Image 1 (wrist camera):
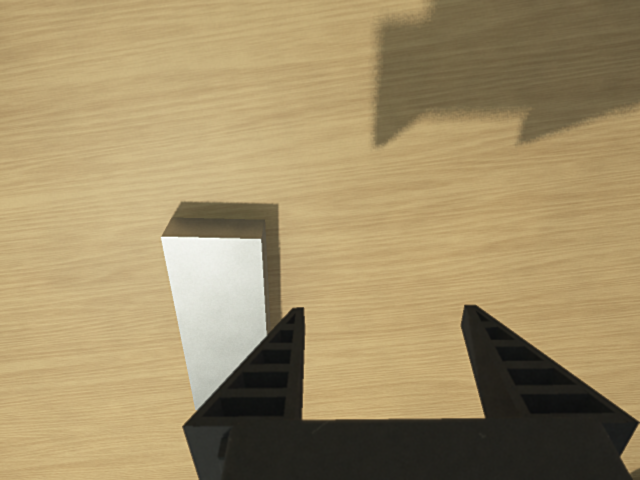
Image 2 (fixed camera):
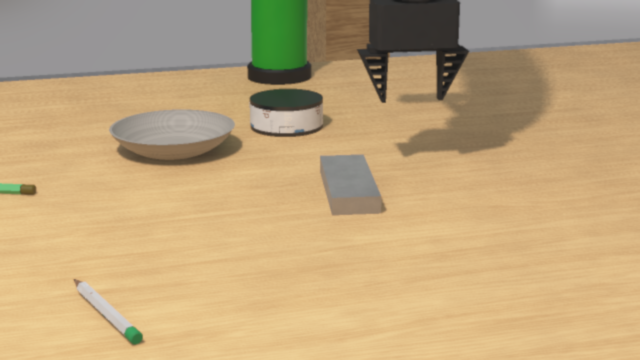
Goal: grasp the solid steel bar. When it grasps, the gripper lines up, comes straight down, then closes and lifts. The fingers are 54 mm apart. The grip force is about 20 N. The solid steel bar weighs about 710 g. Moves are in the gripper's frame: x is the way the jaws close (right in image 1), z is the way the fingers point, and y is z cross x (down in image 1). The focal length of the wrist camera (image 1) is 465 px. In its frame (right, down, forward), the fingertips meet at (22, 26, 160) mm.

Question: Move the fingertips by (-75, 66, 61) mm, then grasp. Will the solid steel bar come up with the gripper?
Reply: Yes

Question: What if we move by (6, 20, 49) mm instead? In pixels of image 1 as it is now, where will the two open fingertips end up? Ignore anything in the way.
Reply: (324, 277) and (443, 275)

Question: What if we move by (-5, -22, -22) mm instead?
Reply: (281, 314) and (475, 311)

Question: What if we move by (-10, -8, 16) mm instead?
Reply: (277, 271) and (427, 268)

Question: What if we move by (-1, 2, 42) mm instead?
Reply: (306, 251) and (435, 249)
